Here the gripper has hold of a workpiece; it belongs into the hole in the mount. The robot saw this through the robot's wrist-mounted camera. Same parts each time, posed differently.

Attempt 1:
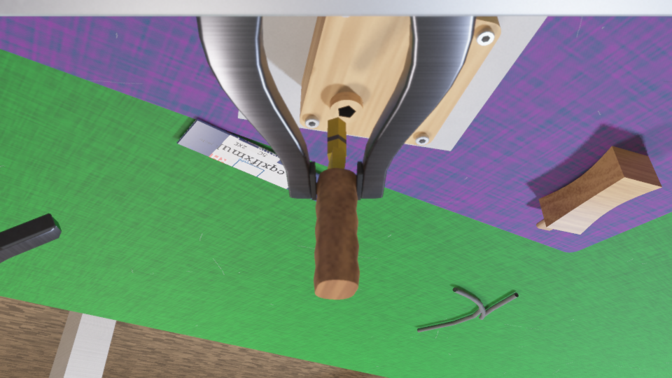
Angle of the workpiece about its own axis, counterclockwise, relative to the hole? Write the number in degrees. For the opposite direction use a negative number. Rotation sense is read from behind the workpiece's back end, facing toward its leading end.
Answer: 2

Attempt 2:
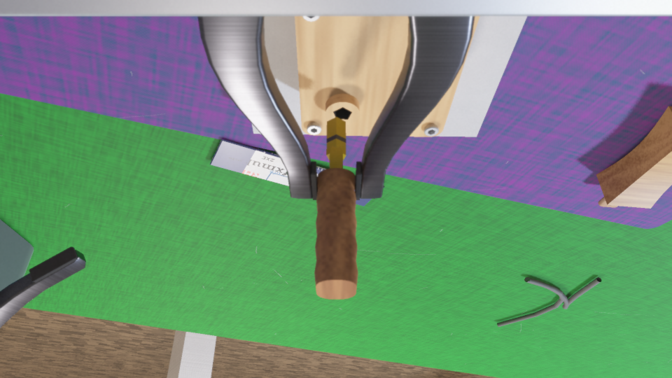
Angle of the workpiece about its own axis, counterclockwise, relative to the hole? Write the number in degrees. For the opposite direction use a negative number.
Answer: 1

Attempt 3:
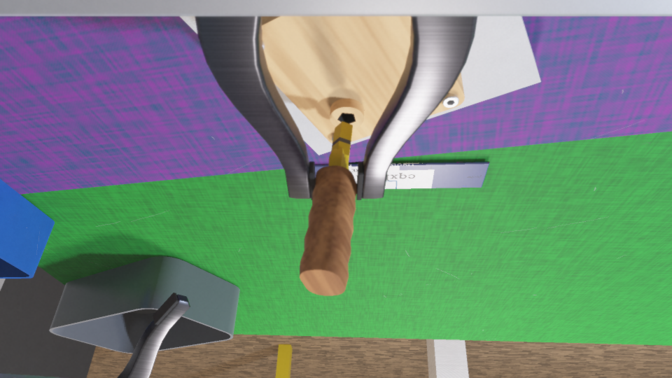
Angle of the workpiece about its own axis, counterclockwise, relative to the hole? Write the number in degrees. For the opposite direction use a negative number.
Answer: -14

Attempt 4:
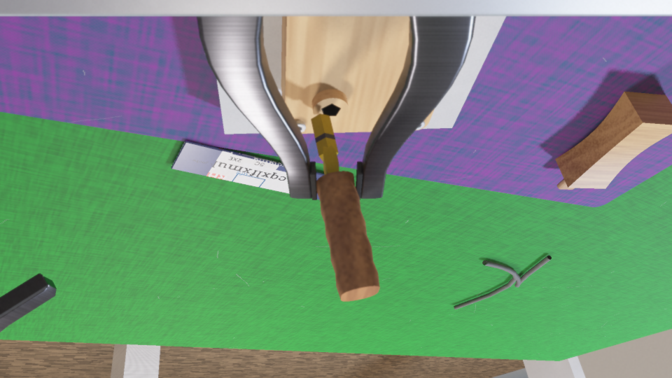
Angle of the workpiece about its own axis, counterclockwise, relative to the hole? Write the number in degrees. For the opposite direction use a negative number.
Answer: 6

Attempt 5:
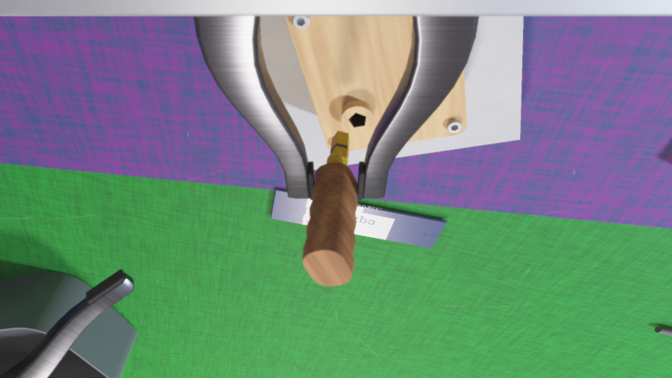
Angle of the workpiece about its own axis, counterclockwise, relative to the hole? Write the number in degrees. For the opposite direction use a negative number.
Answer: 9

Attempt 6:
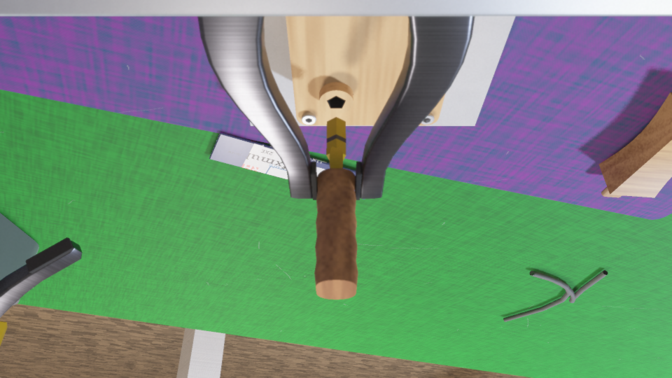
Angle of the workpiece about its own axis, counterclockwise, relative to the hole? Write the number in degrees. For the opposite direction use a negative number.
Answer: 0

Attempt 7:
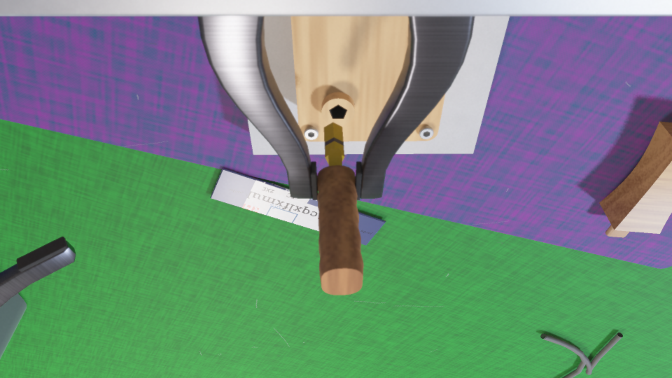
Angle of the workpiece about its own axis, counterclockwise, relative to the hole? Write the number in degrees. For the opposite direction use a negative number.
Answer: 0

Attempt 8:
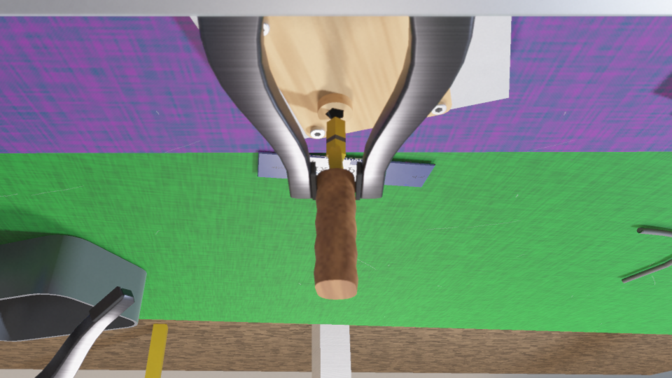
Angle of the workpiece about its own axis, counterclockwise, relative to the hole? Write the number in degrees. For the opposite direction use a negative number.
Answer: -11
